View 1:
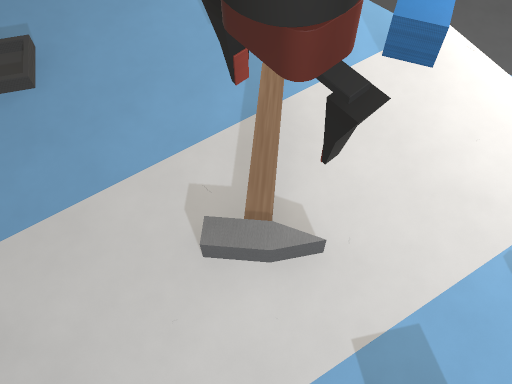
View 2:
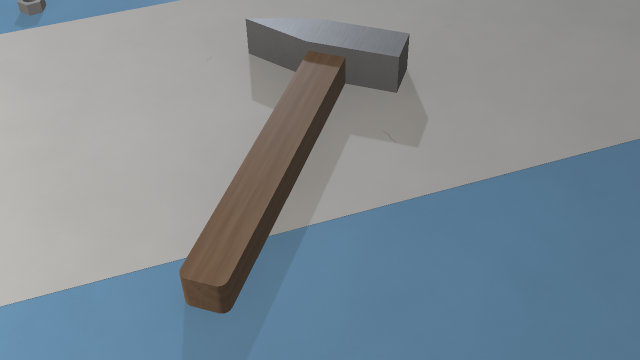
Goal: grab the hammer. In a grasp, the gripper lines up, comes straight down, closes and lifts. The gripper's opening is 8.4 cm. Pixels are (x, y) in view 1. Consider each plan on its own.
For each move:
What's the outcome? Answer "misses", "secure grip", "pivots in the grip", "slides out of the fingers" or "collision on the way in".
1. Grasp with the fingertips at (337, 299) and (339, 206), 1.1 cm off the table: misses
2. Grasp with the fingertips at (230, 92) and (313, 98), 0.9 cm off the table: pivots in the grip
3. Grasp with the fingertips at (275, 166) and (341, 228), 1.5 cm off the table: collision on the way in
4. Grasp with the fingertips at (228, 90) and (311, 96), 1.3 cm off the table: pivots in the grip
